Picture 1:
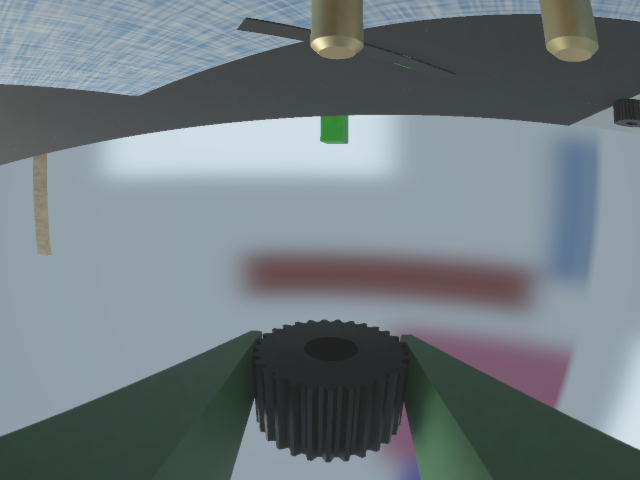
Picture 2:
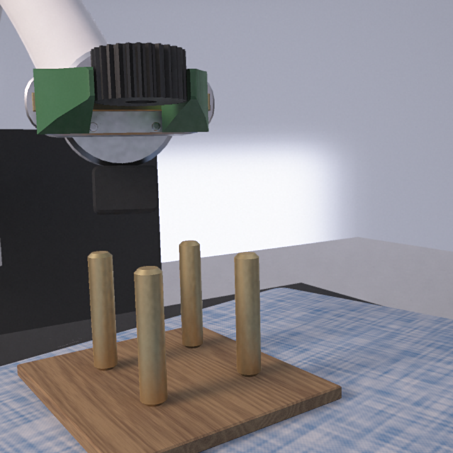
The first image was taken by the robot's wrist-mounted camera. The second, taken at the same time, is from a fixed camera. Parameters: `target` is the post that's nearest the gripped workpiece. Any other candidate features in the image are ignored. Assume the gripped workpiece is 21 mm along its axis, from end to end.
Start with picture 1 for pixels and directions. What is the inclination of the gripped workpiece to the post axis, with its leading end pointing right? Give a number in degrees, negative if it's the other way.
0
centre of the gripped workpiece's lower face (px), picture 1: (331, 348)
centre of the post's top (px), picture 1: (336, 53)
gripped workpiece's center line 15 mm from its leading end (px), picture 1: (329, 396)
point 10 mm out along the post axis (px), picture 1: (336, 92)
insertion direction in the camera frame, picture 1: [0.02, -0.99, -0.16]
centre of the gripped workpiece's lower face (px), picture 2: (140, 102)
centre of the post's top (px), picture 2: (148, 267)
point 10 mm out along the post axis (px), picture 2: (147, 245)
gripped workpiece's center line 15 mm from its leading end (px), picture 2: (139, 65)
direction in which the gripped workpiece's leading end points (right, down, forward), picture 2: [0.03, 0.99, 0.13]
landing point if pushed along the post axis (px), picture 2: (148, 267)
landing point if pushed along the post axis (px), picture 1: (336, 53)
